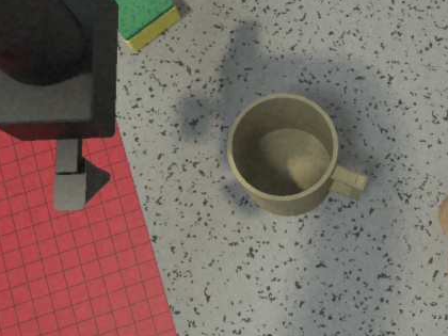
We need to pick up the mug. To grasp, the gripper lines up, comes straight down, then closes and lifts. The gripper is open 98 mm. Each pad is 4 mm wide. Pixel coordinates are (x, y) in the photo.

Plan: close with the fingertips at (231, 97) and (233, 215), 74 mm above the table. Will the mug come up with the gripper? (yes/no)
no
